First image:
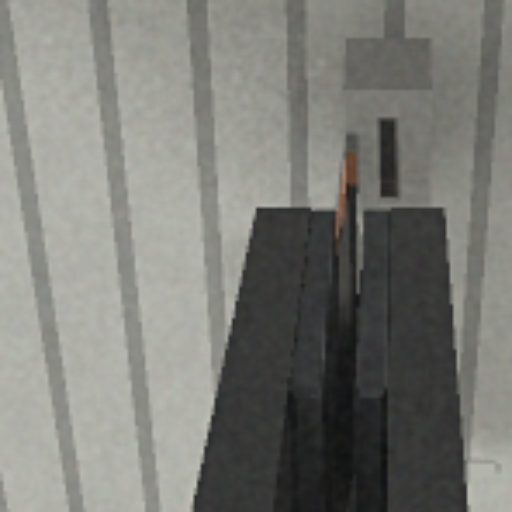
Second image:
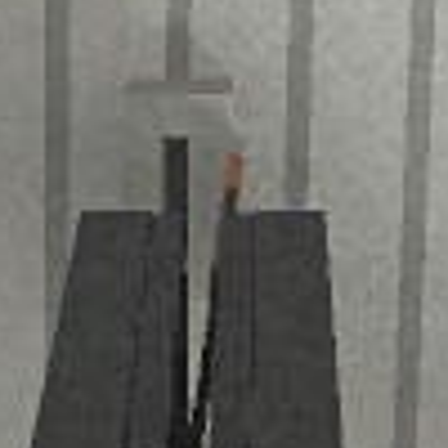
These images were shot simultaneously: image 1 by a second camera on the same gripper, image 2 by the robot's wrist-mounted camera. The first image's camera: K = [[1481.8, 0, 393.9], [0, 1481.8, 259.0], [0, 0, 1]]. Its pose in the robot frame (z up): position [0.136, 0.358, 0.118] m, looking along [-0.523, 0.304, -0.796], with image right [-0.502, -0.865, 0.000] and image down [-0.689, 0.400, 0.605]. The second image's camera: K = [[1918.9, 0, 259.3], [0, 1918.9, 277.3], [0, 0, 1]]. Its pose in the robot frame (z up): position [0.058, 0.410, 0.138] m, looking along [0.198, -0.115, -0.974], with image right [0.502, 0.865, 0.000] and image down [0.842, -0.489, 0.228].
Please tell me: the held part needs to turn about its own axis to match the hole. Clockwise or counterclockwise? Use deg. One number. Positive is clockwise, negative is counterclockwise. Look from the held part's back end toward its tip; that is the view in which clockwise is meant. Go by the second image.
-9
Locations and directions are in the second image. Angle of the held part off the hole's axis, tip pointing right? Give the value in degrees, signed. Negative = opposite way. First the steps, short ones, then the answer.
Tip at (231, 189)
30 mm back along its center line: (203, 383)
If it were straight, that would be at (222, 298)
The difference has a component of 19.4 px left
At about 19.55 px/mm, that's 19.4 / 19.55 = 1.0 mm
Its back end leans asin(1.0 / 30) = 2° that way, so its tip points right
Final answer: 2
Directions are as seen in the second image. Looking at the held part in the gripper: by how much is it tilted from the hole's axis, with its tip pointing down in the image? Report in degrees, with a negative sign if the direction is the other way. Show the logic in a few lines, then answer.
Tip at (231, 189)
30 mm back along its center line: (203, 383)
If it were straight, that would be at (222, 298)
The difference has a component of 87.6 px down in the image
At about 18.89 px/mm, that's 87.6 / 18.89 = 4.6 mm
Its back end leans asin(4.6 / 30) = 9° that way, so its tip points up in the image
Final answer: -9
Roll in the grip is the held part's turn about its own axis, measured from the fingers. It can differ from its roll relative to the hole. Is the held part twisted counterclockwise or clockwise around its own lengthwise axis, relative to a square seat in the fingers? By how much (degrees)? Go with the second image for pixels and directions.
clockwise, 9°
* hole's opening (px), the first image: (387, 161)
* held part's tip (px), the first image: (345, 173)
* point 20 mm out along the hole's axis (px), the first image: (386, 309)
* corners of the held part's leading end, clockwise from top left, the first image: (346, 132), (357, 134), (344, 213), (333, 212)
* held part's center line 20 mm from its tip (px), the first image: (346, 289)
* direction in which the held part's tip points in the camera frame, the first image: [-0.03, -0.47, 0.88]
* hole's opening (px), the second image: (177, 198)
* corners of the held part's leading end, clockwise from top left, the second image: (232, 134), (247, 136), (229, 243), (215, 240)
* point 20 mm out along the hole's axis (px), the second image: (162, 265)
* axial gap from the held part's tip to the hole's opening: 0.7 mm
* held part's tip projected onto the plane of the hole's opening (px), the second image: (231, 187)
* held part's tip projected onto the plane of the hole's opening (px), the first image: (345, 168)
